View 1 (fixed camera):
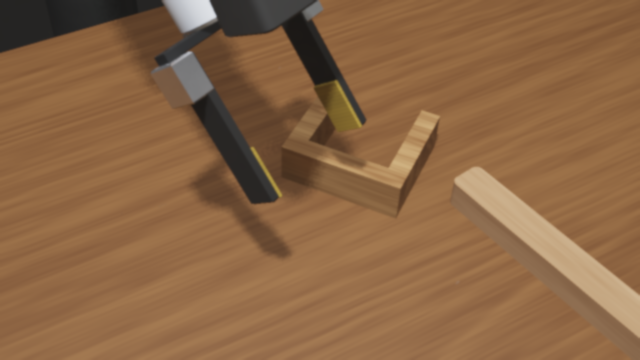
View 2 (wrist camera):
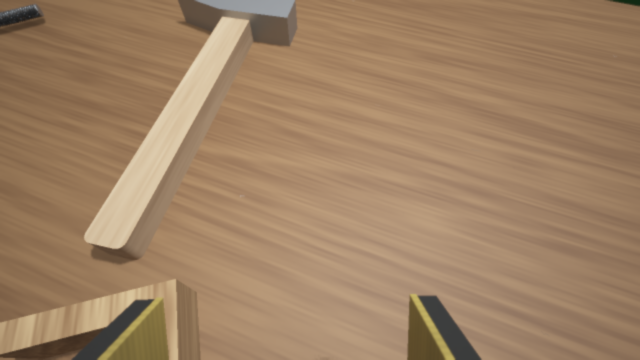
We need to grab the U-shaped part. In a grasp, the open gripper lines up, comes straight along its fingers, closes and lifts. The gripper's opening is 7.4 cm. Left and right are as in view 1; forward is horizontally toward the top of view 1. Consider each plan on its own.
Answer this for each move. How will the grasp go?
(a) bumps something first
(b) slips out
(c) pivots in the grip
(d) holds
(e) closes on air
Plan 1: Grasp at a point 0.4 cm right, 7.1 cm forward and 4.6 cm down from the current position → e
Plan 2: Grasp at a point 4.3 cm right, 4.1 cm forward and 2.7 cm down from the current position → e
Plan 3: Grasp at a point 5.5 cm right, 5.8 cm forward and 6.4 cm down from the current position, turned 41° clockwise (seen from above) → a
